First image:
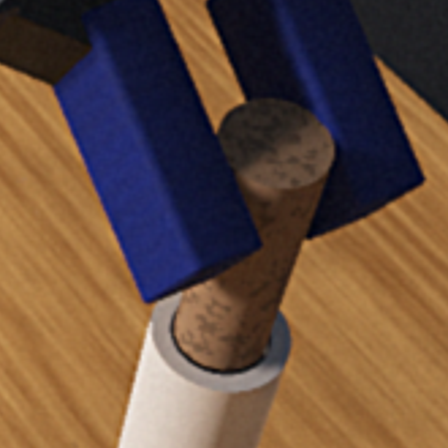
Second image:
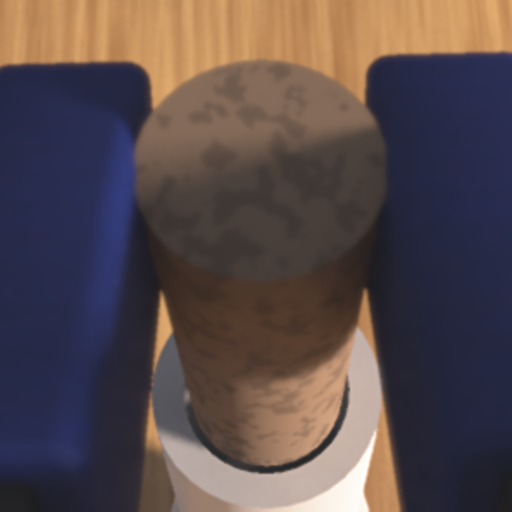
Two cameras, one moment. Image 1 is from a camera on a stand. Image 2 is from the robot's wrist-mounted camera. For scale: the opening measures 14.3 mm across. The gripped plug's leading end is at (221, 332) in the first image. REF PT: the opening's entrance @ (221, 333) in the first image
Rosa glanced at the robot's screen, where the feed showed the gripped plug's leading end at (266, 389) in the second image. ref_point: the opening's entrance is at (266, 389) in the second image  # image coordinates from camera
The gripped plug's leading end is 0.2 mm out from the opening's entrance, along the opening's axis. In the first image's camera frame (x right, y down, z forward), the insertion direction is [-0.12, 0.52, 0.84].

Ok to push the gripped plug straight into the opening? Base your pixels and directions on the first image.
Yes. It's lined up and straight, so push it straight in.
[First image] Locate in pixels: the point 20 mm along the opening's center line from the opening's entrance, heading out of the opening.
(248, 238)
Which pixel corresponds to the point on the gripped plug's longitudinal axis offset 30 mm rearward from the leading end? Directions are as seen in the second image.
(262, 225)
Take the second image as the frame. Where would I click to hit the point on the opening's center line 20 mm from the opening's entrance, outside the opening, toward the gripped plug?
(263, 290)
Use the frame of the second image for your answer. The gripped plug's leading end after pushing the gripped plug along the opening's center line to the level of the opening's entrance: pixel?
(266, 389)
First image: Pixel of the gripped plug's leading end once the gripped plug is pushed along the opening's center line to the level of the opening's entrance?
(220, 332)
